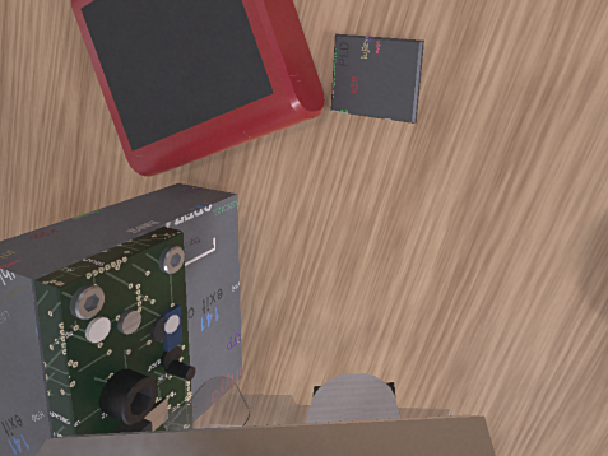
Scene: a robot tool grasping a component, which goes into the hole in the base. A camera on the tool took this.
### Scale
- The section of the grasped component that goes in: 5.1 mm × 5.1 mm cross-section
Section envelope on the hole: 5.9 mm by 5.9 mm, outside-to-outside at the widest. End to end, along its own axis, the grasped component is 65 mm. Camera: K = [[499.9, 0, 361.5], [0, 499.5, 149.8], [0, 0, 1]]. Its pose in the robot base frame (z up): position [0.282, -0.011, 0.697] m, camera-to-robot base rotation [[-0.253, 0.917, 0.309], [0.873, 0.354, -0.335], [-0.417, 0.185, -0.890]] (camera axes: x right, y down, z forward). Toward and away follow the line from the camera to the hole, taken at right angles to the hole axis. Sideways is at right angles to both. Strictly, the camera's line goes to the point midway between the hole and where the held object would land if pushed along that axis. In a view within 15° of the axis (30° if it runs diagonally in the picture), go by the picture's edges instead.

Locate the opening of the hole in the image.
x=141, y=401
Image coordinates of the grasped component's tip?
x=172, y=419
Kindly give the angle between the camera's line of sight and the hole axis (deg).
51.8°
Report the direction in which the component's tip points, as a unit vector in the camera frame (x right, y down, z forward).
[-0.87, 0.21, 0.45]
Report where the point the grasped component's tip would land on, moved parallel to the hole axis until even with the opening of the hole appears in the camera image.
x=144, y=406
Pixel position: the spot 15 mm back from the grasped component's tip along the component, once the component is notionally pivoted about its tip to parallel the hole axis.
x=227, y=442
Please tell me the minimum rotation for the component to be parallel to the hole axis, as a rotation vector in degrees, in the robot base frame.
[0, 0, -19]
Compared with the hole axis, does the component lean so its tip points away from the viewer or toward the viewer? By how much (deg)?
Away, 14.9°
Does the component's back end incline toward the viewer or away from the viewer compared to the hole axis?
Toward
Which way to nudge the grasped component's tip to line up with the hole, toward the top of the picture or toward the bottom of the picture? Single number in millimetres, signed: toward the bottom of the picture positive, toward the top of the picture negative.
-0.7
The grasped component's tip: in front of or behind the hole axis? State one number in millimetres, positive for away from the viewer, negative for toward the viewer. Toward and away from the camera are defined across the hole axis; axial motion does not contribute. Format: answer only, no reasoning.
1.7
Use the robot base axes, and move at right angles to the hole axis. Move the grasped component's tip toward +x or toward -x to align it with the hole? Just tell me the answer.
-x
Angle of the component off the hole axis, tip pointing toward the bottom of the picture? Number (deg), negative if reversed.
12.0
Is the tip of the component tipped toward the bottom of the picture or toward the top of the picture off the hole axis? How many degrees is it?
Down, 12.0°
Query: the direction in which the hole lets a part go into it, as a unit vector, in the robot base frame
[0.25, -0.97, 0.00]
